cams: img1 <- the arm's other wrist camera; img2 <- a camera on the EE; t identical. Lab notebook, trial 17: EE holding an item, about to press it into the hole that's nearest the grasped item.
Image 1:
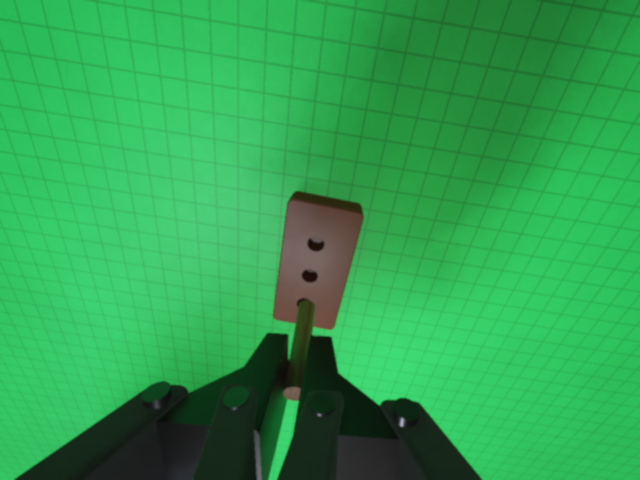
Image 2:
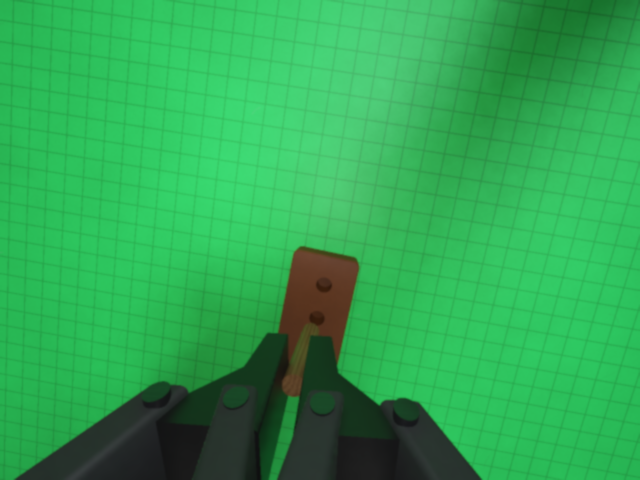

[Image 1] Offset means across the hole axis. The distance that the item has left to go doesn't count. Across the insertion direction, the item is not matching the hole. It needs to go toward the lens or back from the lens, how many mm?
Toward the lens, 2.1 mm.

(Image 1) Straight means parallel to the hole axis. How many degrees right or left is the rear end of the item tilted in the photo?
2° right.

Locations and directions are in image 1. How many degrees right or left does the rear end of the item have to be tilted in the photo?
2° left.

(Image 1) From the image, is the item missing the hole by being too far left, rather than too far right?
No

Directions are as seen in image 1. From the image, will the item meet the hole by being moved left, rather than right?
Yes

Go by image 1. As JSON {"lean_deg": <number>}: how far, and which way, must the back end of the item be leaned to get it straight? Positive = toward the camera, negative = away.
{"lean_deg": 2}
